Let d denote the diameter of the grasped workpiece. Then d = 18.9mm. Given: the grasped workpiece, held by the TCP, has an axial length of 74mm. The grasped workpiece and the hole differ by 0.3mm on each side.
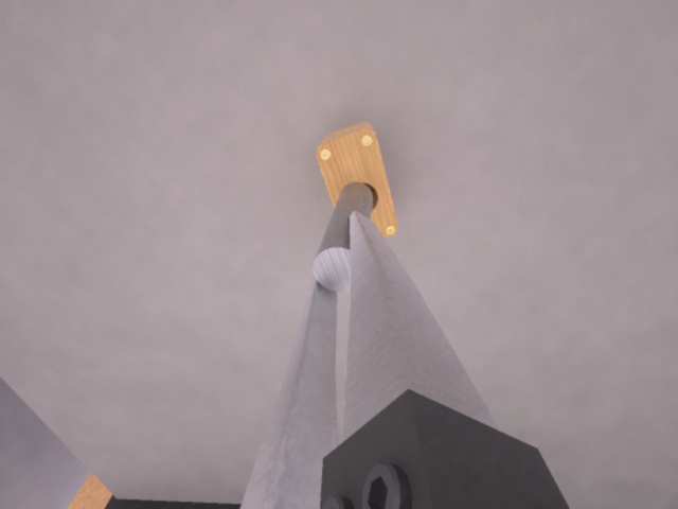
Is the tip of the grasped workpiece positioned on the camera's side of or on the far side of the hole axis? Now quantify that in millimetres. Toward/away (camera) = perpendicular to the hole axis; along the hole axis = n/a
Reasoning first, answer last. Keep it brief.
Tip at [356, 198], hole at [361, 199]
Gap along the axis ≈ 4.2 mm
Pushed straight in, it lands at [356, 195]
Its miss has a component of 3.5 px towards the camera
Scale that way ≈ 1.65 px/mm
Offset = 3.5 / 1.65 = 2.1 mm
=> Camera's side, 2.1 mm
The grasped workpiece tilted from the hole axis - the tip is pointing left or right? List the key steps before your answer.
Tip at [356, 198]
50 mm back along its center line: [346, 239]
If it were straight, that would be at [356, 238]
The difference has a component of 10.3 px left
At about 2.36 px/mm, that's 10.3 / 2.36 = 4.4 mm
Its rear end leans asin(4.4 / 50) = 5° that way, so its tip points right
=> Right
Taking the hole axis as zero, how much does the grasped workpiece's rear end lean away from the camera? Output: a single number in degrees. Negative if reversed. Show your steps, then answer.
If it were straight, the grasped workpiece would be seen about 19° from end-on
It's seen about 20° from end-on
Its rear end leans 20 - 19 = 1° away from the camera, so its tip points towards the camera
=> 1
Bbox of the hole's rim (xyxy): [344, 182, 378, 214]
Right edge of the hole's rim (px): [378, 198]
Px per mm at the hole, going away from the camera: 1.6
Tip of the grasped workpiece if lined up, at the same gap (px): [361, 201]
